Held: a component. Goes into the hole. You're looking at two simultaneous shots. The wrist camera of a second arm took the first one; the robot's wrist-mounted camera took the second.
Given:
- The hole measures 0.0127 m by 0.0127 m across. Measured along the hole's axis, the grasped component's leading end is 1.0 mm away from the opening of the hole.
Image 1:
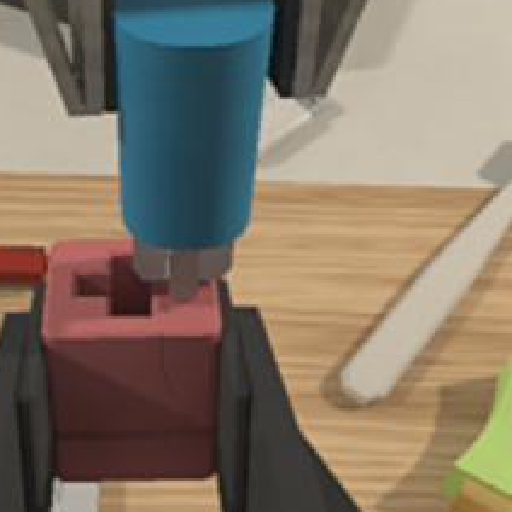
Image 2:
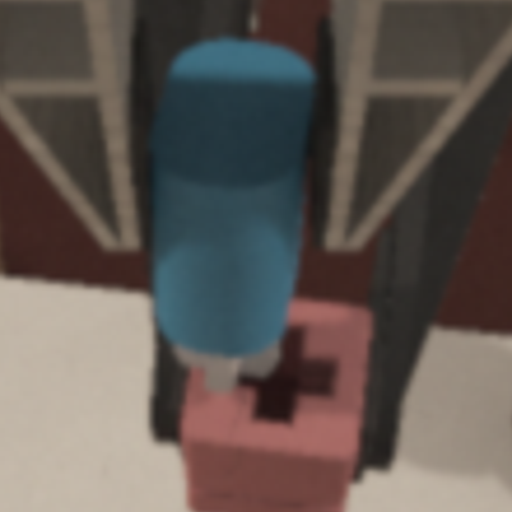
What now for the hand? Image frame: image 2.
Tilt the component's back end 11 degrees nearer to the camera, pivoting on its tip. Shift the component 5.8 mm to the right. Then push it straight in.
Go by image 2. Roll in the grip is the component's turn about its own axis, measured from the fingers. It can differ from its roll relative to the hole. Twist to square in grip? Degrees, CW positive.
-9°
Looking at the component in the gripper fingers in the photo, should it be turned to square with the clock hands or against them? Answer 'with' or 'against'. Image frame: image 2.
against
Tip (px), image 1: (181, 272)
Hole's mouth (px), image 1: (130, 281)
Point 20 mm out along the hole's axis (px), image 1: (127, 123)
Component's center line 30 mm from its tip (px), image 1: (189, 45)
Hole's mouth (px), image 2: (278, 370)
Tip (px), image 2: (226, 362)
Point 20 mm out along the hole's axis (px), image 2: (284, 276)
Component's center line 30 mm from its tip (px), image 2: (232, 163)
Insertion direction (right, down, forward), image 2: [0.00, 0.49, 0.87]
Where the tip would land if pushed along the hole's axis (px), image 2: (226, 366)
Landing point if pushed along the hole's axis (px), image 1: (181, 279)
